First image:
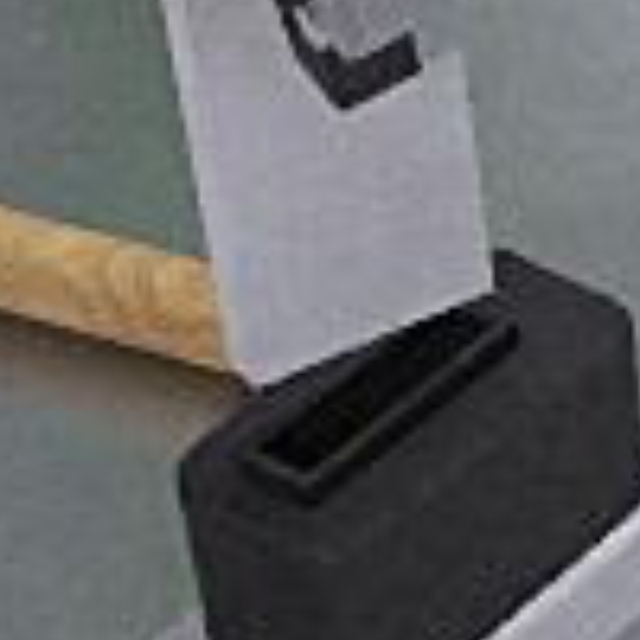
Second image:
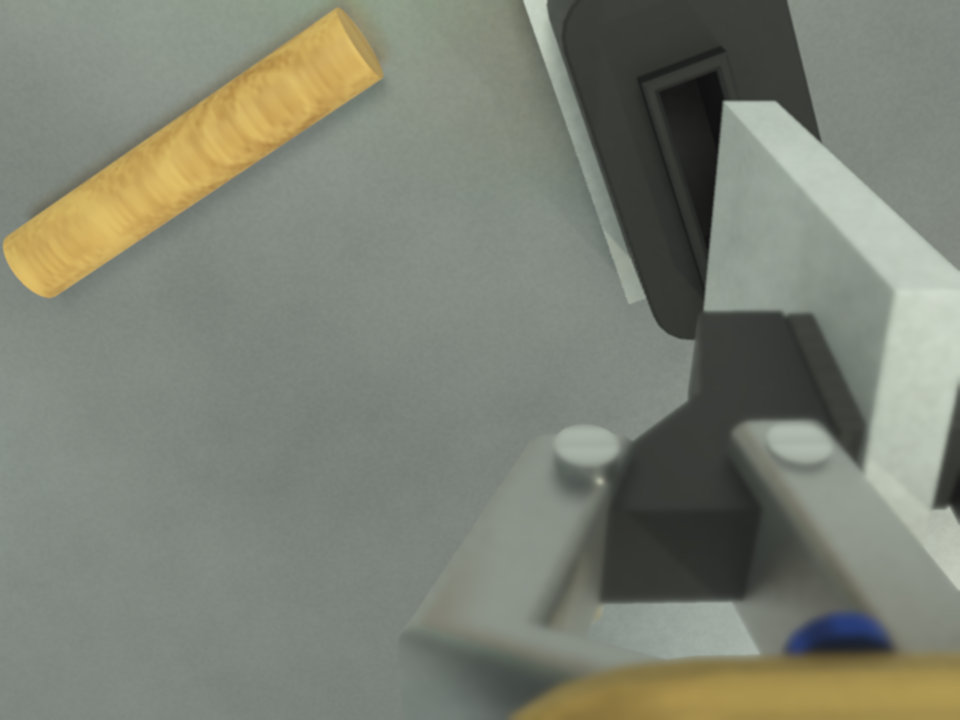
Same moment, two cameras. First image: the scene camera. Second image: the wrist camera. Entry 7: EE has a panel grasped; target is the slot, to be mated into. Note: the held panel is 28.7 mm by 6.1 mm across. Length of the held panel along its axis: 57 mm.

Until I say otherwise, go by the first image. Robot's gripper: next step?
Turn the panel 21 deg counterclockwise, as seen from its rear end. Then push it straight in.
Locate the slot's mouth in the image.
(376, 381)
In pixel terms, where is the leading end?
(363, 325)
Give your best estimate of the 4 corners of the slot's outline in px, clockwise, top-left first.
(254, 444), (443, 297), (494, 321), (306, 470)
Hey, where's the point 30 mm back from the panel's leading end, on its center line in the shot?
(328, 107)
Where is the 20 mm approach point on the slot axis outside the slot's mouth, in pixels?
(354, 241)
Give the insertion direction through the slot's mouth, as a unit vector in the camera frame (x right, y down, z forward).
[-0.04, 0.78, 0.63]
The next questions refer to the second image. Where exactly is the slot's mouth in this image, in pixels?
(720, 191)
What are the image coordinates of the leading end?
(736, 217)
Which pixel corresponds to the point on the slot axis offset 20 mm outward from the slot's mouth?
(758, 245)
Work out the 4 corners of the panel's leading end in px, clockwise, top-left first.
(723, 101), (774, 100), (749, 323), (702, 324)
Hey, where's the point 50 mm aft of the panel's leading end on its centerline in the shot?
(873, 417)
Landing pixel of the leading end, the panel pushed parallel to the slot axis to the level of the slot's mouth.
(721, 195)
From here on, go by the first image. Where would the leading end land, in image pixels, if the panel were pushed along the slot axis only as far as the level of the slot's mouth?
(372, 385)
